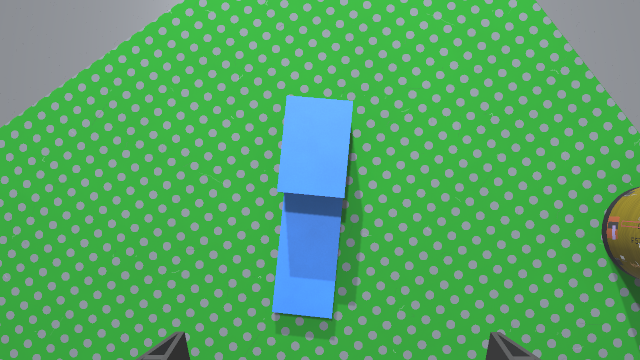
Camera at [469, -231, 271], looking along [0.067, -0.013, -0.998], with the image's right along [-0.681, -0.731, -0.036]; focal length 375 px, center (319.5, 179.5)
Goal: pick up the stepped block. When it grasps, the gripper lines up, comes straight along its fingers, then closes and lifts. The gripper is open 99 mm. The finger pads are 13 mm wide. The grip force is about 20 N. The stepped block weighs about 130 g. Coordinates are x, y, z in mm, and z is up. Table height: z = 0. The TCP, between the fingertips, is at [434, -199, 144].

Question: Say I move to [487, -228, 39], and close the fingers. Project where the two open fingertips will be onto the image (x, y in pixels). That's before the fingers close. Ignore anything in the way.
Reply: [231, 184] and [390, 182]

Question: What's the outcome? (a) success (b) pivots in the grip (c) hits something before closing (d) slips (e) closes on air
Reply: a

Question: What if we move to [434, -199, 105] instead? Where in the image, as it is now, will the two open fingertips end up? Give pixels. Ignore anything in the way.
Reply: [221, 312] and [450, 312]
